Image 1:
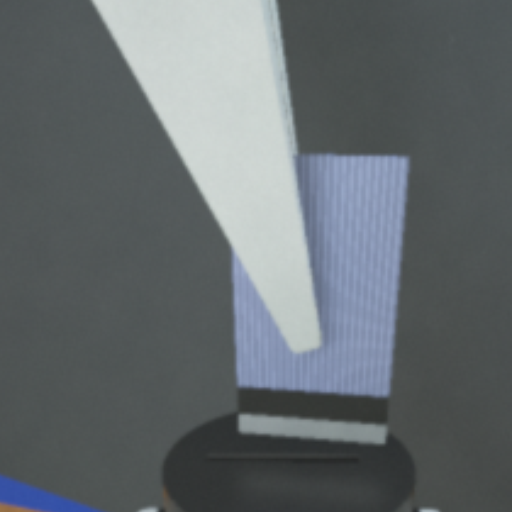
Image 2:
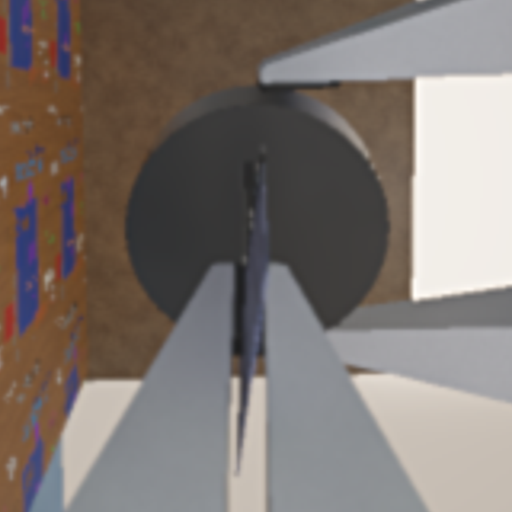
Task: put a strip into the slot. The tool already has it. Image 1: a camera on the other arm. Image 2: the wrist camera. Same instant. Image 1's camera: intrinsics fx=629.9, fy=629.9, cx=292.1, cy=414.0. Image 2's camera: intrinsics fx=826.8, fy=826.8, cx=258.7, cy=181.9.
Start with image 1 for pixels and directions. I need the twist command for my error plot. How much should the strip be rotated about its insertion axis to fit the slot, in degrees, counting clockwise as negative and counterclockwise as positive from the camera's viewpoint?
9°

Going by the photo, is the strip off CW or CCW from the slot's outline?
It's off 9° CW.

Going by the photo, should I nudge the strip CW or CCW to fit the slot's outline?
Nudge it 9° CCW.

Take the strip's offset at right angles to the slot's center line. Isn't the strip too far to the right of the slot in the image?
Yes

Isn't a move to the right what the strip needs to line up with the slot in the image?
No

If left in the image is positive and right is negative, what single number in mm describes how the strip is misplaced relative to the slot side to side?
-5.4 mm

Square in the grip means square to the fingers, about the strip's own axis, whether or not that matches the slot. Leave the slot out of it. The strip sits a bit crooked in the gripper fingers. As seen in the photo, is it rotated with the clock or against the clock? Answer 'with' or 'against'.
with

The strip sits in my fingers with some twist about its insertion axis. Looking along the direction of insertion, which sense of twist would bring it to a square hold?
Counterclockwise

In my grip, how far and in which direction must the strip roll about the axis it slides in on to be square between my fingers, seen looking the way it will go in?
7° counterclockwise
